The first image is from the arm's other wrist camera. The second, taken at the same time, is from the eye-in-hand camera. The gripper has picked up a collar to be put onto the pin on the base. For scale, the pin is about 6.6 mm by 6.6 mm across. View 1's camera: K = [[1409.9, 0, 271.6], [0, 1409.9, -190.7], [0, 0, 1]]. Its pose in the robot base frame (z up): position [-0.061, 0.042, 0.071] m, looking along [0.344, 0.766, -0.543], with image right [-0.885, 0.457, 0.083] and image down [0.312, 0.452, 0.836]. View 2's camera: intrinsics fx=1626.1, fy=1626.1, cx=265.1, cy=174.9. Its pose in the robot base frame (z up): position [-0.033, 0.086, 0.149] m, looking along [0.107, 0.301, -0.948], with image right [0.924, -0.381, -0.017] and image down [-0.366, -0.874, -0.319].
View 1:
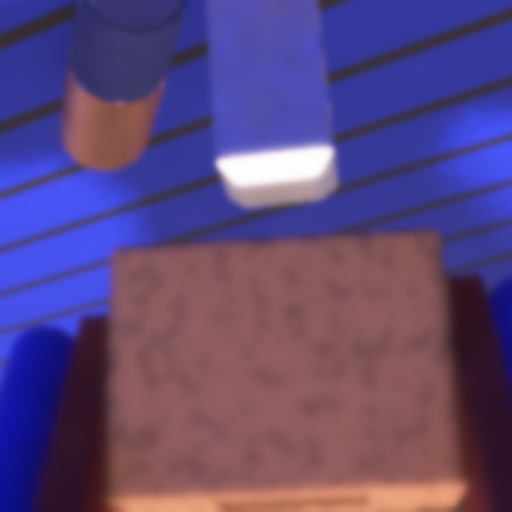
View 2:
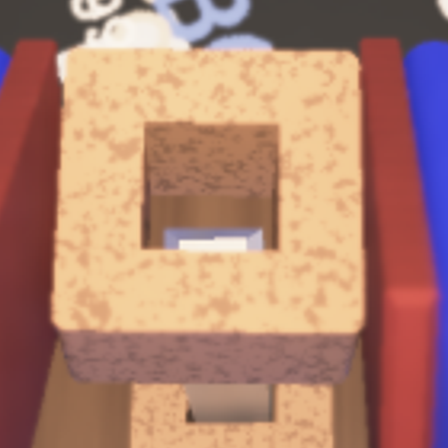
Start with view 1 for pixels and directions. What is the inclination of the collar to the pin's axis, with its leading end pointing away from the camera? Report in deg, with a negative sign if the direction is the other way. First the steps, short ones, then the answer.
Leading end at [285, 270]
10 mm back along its center line: [293, 467]
If it were straight, that would be at [302, 465]
The difference has a component of 1.6 px away from the camera
At about 2.92 px/mm, that's 1.6 / 2.92 = 0.5 mm
Its back end leans asin(0.5 / 10) = 3° that way, so its leading end points toward the camera
Final answer: -3
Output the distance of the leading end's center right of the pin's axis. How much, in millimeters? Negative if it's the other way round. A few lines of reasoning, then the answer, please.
Leading end at [285, 270], pin at [280, 191]
Gap along the axis ≈ 4.5 mm
Pushed straight on, it lands at [278, 191]
Its miss has a component of 1.8 px left
Scale that way ≈ 17.32 px/mm
Offset = 1.8 / 17.32 = 0.1 mm
Final answer: -0.1
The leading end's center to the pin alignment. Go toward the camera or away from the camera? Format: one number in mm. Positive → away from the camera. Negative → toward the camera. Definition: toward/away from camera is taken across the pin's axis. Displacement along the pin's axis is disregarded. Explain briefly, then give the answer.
View 1: leading end at [285, 270], pin at [280, 191]
View 2: leading end at [210, 253], pin at [212, 272]
Let g be the gap along the axis, d the offset away from view 1's camera, and s the offset to the right in view 1
s ≈ -0.1 mm
In view 1 it looks 4.3 mm out along the axis: 0.95 g + 0.31 d = 4.3
In view 2 it looks 1.2 mm out along the axis: 0.27 g + 0.94 d + 0.23 s = 1.2
Solving: g = 4.5 mm, d = 0.0 mm
Final answer: 0.0
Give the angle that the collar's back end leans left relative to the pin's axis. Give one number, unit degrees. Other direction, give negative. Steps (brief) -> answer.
Leading end at [285, 270]
10 mm back along its center line: [293, 467]
If it were straight, that would be at [302, 465]
The difference has a component of 8.9 px left
At about 19.12 px/mm, that's 8.9 / 19.12 = 0.5 mm
Its back end leans asin(0.5 / 10) = 3° that way, so its leading end points right
Final answer: 3
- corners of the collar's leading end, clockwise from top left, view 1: [107, 245], [442, 225], [435, 292], [157, 307]
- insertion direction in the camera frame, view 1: [-0.08, -0.84, 0.54]
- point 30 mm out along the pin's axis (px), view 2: [182, 109]
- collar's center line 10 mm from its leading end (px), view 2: [210, 196]
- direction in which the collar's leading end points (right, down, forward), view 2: [-0.03, 0.37, 0.93]
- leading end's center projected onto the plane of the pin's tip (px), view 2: [214, 271]
